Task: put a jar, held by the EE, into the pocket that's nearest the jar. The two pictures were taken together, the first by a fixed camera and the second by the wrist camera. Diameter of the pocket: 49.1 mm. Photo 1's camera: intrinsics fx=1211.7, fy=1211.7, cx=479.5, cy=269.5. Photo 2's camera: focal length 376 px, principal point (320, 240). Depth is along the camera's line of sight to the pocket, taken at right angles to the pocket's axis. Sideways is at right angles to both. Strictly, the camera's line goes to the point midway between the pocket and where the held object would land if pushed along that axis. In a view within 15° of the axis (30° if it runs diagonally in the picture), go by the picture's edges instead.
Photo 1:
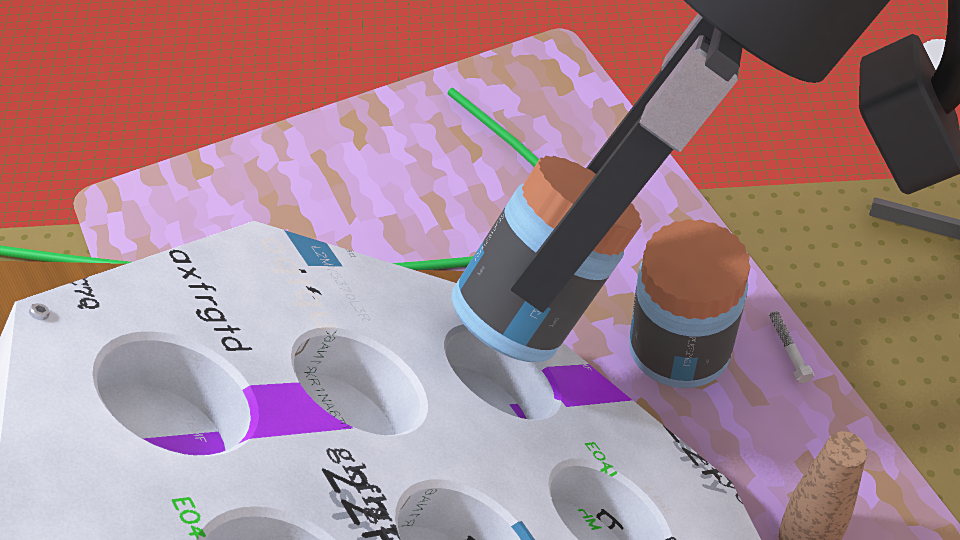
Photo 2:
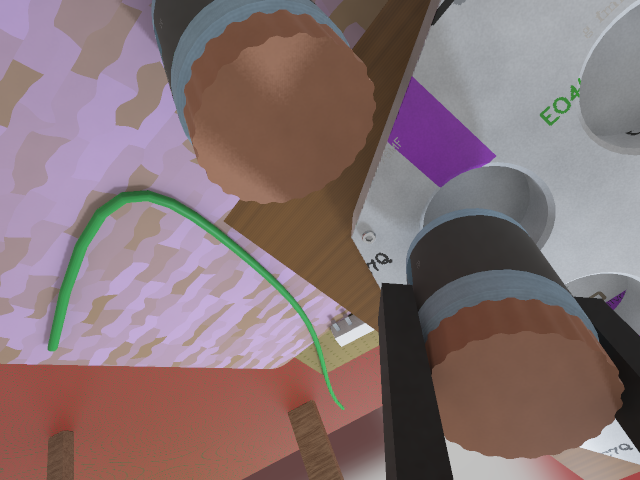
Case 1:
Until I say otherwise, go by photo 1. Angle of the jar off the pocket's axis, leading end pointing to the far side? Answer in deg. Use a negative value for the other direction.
-3
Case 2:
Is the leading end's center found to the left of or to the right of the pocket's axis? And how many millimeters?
left, 11 mm
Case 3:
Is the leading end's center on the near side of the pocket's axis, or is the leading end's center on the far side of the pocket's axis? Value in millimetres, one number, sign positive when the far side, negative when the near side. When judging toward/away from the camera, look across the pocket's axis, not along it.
7
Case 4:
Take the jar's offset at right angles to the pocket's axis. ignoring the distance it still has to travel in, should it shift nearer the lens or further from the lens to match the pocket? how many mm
nearer the lens, 7 mm
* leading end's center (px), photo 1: (501, 324)
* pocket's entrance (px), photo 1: (503, 370)
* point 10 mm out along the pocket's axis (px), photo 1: (516, 352)
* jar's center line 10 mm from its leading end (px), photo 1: (514, 305)
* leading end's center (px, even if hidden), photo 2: (466, 261)
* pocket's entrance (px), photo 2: (485, 225)
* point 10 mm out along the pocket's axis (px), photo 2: (492, 236)
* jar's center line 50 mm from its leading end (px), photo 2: (499, 353)
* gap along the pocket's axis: 13 mm
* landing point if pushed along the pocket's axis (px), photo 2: (459, 245)
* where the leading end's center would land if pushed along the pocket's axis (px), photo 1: (486, 347)
